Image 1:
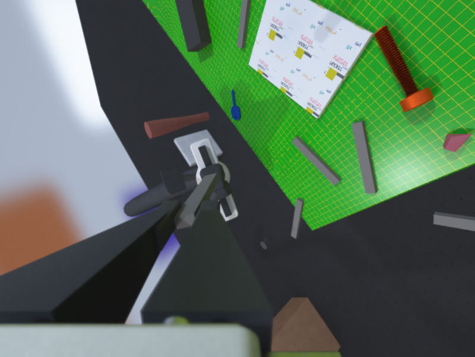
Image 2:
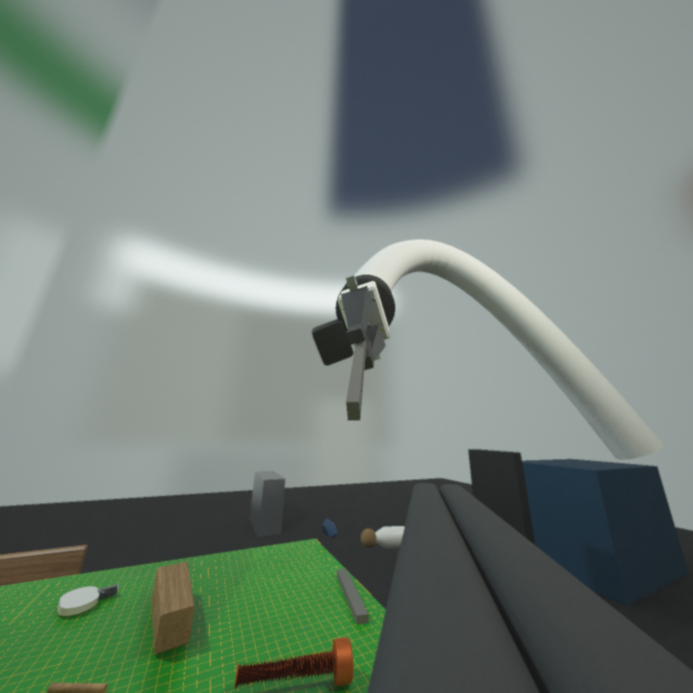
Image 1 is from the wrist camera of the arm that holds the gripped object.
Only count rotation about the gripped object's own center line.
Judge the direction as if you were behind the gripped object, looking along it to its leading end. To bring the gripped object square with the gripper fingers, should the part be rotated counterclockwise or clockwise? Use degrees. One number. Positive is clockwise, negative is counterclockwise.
14
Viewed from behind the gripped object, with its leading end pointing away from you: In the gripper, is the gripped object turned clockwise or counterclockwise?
Counterclockwise
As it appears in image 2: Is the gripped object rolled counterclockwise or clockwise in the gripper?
Clockwise
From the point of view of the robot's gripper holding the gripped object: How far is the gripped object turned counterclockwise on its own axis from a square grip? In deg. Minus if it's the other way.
14
